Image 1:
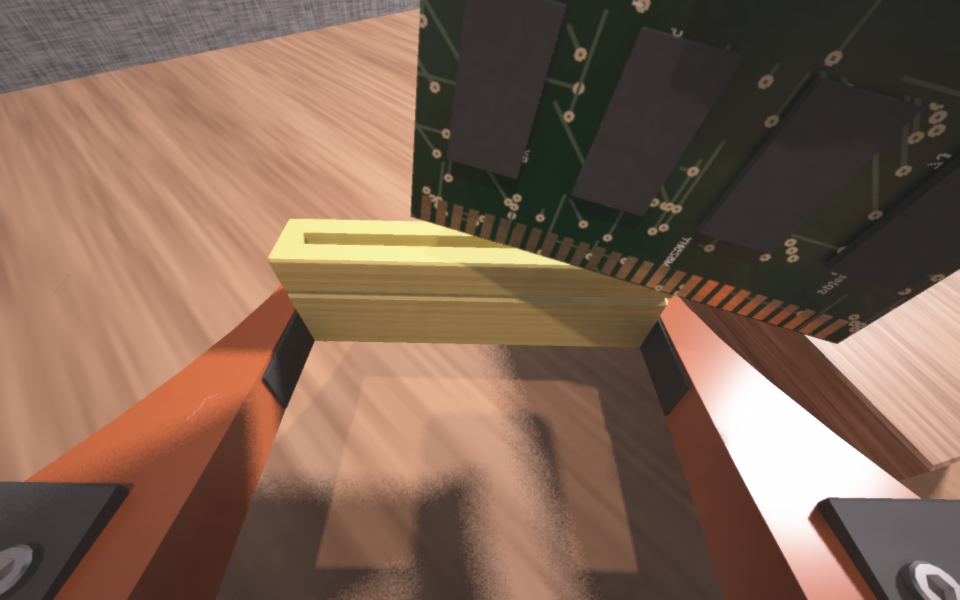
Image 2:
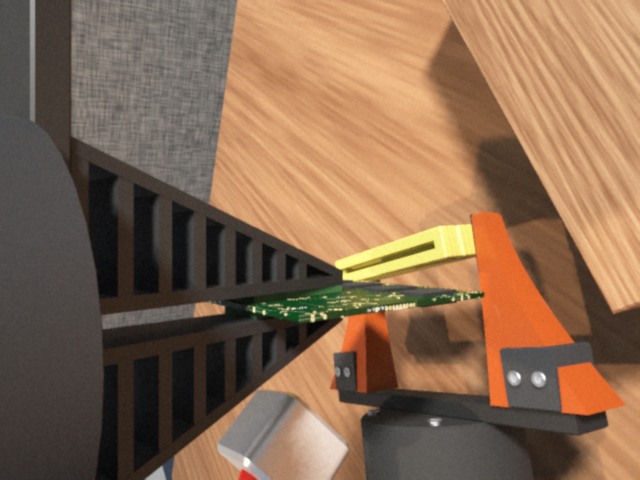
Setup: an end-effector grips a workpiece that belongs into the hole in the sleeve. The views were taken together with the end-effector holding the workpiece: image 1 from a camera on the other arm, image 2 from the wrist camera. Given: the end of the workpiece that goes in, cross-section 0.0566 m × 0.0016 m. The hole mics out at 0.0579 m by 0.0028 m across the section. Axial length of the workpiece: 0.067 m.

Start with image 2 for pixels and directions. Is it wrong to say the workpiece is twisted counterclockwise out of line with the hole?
Yes
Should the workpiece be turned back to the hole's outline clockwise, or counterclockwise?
counterclockwise
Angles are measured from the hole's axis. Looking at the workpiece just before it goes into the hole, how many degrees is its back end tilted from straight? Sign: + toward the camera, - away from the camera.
+9°
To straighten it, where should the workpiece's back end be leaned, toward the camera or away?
It should be leaned away from the camera.
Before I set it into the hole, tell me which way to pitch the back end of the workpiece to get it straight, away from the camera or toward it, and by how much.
Away from the camera by 9°
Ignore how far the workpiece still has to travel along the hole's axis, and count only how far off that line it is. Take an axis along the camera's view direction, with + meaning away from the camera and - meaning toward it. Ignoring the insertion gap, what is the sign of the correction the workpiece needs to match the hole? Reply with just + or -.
+
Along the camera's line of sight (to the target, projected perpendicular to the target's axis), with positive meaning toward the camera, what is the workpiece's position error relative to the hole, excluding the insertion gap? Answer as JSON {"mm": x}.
{"mm": 19}
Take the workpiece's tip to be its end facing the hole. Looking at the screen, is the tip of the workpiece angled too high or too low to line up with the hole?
Too low
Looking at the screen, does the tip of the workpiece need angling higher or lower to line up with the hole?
Higher
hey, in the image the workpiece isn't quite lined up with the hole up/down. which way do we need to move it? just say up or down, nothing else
up
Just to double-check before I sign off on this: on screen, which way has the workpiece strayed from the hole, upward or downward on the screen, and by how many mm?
Downward, 11 mm
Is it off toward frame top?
No
